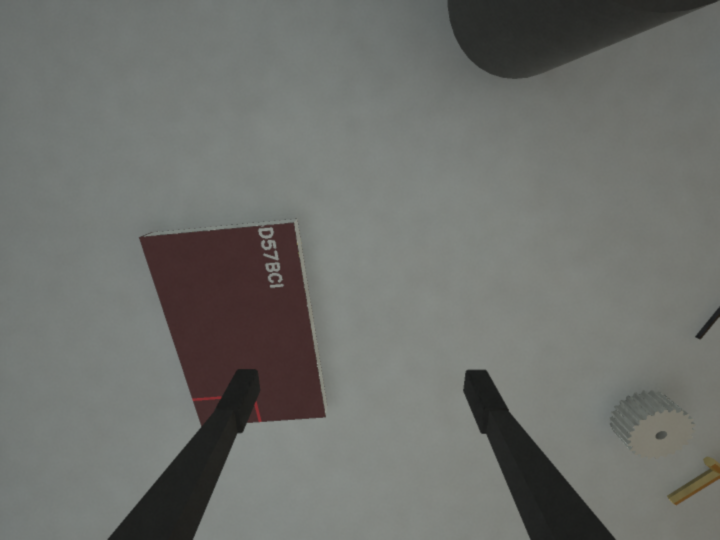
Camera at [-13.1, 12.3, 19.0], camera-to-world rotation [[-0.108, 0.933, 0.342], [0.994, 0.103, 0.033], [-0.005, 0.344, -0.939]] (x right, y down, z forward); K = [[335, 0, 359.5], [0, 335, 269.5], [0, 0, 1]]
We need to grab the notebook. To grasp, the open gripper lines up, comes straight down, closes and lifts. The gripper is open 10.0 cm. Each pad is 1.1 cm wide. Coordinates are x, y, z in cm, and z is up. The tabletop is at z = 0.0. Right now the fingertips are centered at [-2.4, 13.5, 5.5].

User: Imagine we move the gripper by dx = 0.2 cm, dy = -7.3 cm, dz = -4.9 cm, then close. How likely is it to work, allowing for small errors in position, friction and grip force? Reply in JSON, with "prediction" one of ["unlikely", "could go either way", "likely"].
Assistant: {"prediction": "likely"}

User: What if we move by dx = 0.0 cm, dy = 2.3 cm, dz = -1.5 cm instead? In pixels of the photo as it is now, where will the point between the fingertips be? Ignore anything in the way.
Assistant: [404, 365]

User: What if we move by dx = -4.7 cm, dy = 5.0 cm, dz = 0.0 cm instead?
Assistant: [483, 303]

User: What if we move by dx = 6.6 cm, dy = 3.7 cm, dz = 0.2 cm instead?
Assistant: [414, 486]

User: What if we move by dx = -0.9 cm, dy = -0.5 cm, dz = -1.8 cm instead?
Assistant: [354, 343]

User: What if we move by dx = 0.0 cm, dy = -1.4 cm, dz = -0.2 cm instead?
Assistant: [334, 374]

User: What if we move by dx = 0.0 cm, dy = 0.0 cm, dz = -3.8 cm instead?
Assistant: [361, 338]

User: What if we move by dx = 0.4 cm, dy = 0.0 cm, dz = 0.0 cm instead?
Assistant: [360, 386]
